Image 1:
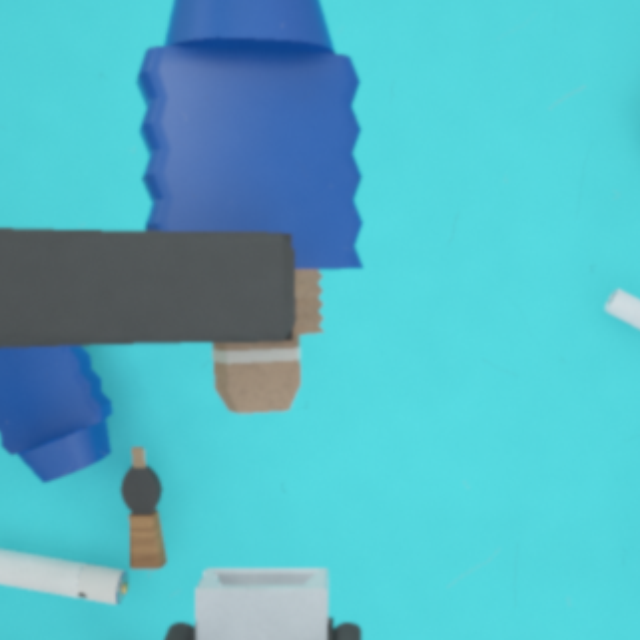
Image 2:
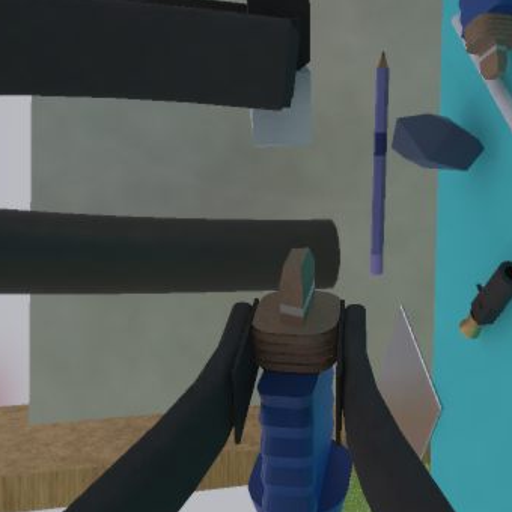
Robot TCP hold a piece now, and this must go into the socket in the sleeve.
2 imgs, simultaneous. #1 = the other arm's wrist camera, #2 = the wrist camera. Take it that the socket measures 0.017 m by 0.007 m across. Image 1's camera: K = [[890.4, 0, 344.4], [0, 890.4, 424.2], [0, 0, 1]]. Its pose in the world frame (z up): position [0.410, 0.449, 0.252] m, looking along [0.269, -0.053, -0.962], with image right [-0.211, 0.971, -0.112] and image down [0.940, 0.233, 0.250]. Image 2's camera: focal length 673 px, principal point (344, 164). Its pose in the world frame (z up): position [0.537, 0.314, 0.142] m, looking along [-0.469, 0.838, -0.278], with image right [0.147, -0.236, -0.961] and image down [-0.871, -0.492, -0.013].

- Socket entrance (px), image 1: (263, 577)
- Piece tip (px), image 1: (262, 411)
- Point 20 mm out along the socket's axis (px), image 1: (262, 459)
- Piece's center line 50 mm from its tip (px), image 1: (249, 91)
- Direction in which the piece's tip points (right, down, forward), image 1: [0.02, 0.99, 0.16]
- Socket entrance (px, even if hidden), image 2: (279, 132)
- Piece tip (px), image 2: (296, 256)
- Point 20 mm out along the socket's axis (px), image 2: (281, 224)
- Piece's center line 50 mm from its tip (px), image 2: (301, 454)
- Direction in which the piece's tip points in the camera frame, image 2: [0.00, -0.96, -0.27]
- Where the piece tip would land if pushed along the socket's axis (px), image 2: (294, 132)
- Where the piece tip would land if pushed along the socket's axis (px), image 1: (264, 571)
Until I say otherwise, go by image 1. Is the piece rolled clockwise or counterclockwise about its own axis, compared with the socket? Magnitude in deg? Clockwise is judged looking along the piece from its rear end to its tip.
Counterclockwise, 16°
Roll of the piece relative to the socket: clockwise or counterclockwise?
Counterclockwise
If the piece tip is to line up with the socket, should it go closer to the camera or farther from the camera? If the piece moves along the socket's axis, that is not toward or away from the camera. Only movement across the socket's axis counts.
Closer
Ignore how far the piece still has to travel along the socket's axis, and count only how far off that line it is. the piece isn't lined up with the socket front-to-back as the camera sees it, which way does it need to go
forward, toward the camera
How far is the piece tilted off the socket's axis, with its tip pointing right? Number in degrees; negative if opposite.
+1
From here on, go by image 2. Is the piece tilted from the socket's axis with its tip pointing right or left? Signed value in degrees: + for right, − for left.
0
